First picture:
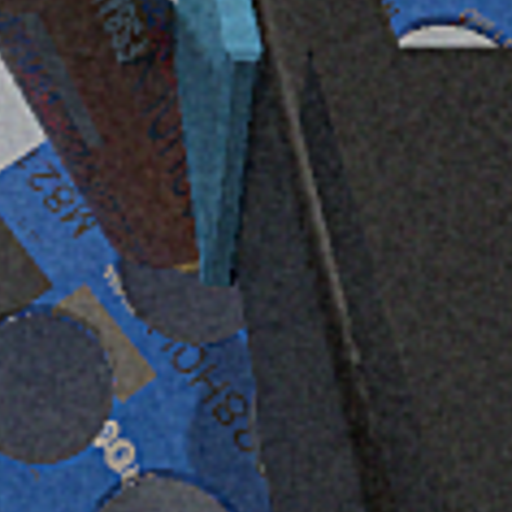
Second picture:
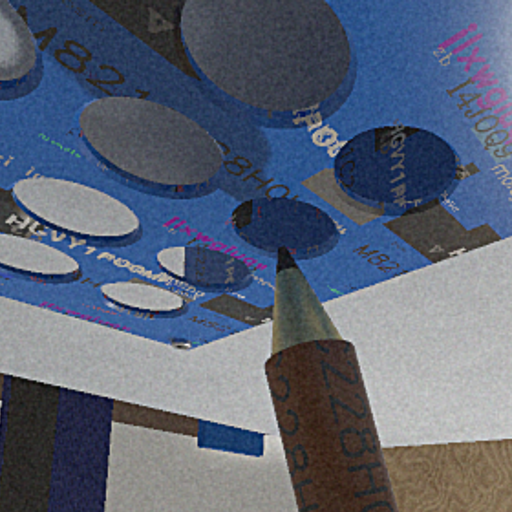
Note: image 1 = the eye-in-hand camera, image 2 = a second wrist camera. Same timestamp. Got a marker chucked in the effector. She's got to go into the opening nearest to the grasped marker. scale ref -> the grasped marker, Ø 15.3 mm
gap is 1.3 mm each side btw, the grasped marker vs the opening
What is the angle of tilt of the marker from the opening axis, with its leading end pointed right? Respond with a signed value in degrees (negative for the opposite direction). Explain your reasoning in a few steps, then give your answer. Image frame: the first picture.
Leading end at [195, 269]
50 mm back along its center line: [102, 63]
If it were straight, that would be at [250, 55]
The difference has a component of 141.1 px left
At about 11.48 px/mm, that's 141.1 / 11.48 = 12.3 mm
Its tail end leans asin(12.3 / 50) = 14° that way, so its leading end points right
Answer: +14

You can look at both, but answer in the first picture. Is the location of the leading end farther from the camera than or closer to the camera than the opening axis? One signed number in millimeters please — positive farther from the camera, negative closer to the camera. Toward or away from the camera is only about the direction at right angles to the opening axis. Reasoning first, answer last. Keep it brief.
The first picture: leading end at [195, 269], opening at [192, 270]
The second picture: leading end at [282, 248], opening at [284, 232]
Let g be the gap along the axis, d the offset away from the first picture's camera, and s the offset to the right in the first picture
s ≈ 0.4 mm
In the first picture it looks 0.3 mm out along the axis: 0.38 g + 0.93 d = 0.3
In the second picture it looks 2.7 mm out along the axis: 0.86 g + 0.51 d - 0.05 s = 2.7
Solving: g = 3.9 mm, d = -1.3 mm
Answer: -1.3
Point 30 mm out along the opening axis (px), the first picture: [218, 163]
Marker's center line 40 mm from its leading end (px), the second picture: [339, 474]
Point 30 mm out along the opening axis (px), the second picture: [279, 399]
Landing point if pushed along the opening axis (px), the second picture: [282, 227]
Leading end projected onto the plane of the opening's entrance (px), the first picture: [192, 280]
